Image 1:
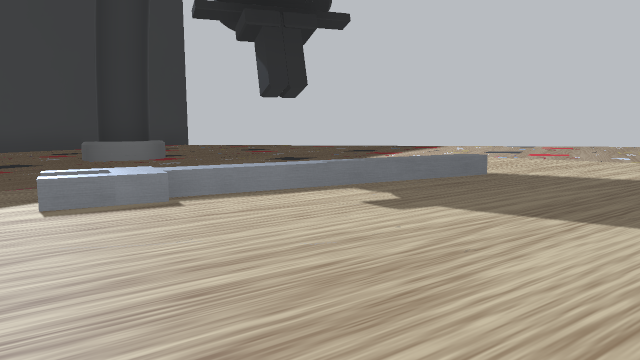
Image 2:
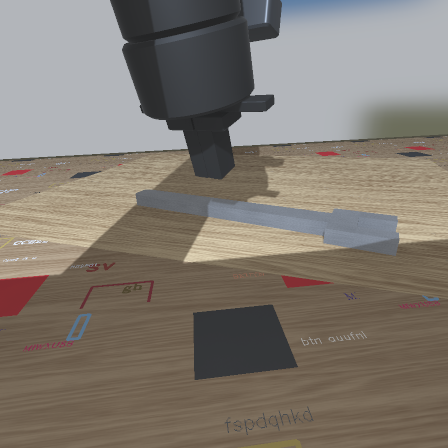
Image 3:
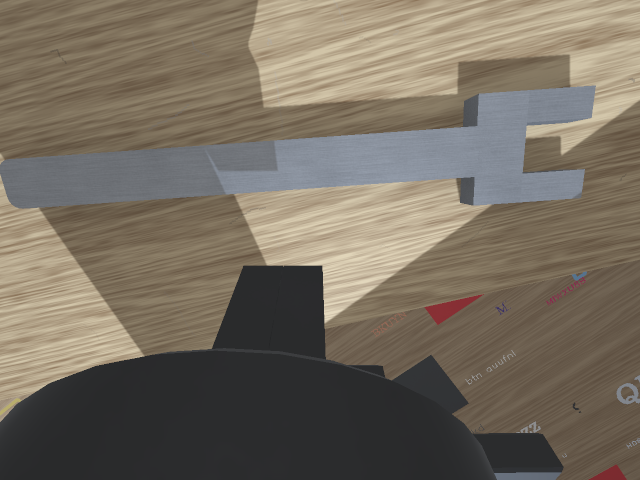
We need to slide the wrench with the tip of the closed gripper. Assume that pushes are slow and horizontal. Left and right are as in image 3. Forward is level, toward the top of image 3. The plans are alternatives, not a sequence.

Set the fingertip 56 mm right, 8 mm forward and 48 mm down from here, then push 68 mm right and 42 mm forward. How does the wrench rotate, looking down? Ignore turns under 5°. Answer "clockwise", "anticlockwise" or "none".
anticlockwise

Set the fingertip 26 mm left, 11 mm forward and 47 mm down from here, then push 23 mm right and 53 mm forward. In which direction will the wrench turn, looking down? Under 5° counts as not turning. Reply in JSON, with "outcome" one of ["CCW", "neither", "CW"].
{"outcome": "CW"}

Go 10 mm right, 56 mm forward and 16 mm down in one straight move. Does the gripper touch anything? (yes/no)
no

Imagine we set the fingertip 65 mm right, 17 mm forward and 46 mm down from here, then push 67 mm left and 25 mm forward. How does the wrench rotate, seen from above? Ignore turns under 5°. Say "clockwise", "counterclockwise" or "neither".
neither

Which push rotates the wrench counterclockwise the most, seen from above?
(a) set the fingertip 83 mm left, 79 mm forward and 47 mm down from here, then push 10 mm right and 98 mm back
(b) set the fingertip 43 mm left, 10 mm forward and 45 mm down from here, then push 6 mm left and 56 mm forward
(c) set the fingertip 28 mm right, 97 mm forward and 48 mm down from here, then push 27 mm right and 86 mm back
(a)

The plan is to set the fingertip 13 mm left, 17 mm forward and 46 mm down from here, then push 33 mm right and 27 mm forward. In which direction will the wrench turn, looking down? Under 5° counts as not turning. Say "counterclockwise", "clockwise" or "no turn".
no turn

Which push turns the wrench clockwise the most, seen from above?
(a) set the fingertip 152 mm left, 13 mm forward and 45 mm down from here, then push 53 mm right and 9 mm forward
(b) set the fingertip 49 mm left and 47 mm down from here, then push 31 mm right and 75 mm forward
(b)

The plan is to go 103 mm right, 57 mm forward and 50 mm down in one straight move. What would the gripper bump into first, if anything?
The wrench
